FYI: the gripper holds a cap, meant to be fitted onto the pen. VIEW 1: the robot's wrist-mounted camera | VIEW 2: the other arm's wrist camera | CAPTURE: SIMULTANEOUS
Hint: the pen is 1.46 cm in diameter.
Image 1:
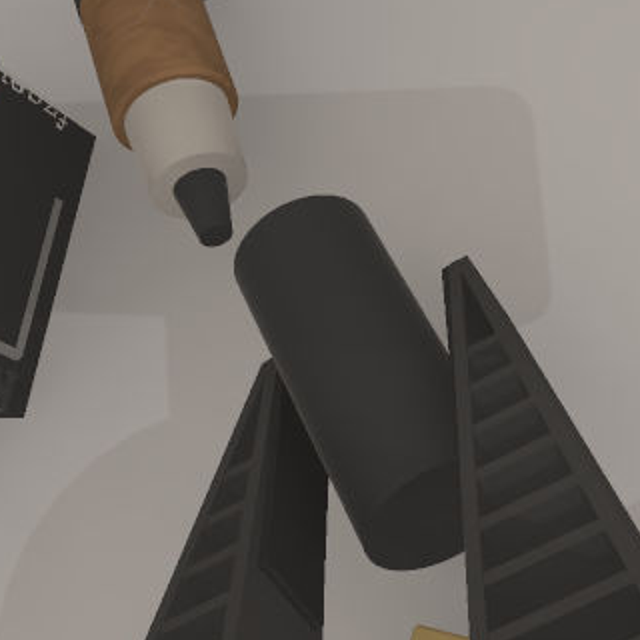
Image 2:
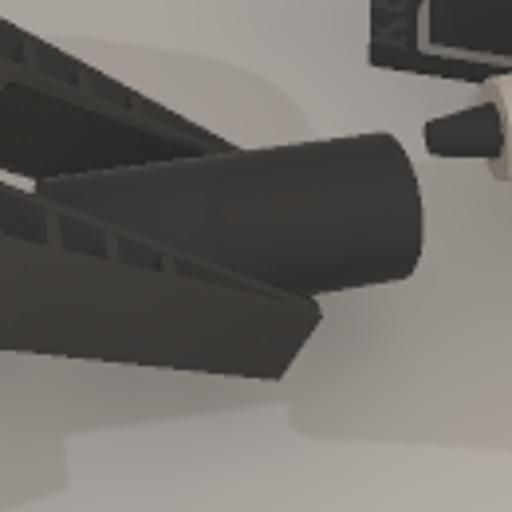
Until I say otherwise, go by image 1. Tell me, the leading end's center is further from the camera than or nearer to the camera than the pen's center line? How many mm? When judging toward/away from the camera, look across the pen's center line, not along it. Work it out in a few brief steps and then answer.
Image 1: leading end at (302, 249), pen at (216, 236)
Image 2: leading end at (392, 205), pen at (428, 138)
Let g be the gap along the axis, d the offset away from image 1's camera, and s the offset to the right in image 1
s ≈ 9.7 mm
In image 1 it looks 5.0 mm out along the axis: 0.8 g + 0.6 d - 0.02 s = 5.0
In image 2 it looks 7.5 mm across the axis (down is positive): 0.54 d + 0.84 s = 7.5
Solving: g = 7.4 mm, d = -1.2 mm
So: nearer, 1.2 mm
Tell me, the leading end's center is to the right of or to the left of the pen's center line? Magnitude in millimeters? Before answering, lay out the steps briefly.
Leading end at (302, 249), pen at (216, 236)
Gap along the axis ≈ 7.3 mm
Pushed straight on, it lands at (285, 206)
Its miss has a component of 75.5 px to the right
Scale that way ≈ 7.79 px/mm
Offset = 75.5 / 7.79 = 9.7 mm
So: right, 9.7 mm
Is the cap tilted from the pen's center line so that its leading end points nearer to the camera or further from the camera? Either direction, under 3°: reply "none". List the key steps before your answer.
Leading end at (302, 249)
30 mm back along its center line: (395, 424)
If it were straight, that would be at (377, 452)
The difference has a component of 16.2 px nearer to the camera
At about 4.06 px/mm, that's 16.2 / 4.06 = 4.0 mm
Its back end leans asin(4.0 / 30) = 8° that way, so its leading end points further from the camera
So: further
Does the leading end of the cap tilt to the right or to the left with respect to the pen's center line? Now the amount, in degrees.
left, 5°
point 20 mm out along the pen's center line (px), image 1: (257, 362)
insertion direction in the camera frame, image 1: [-0.34, -0.73, 0.59]
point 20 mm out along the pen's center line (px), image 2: (274, 159)
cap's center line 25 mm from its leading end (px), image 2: (200, 235)
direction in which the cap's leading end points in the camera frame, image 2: [0.91, -0.19, 0.37]
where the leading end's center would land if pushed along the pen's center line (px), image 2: (449, 197)
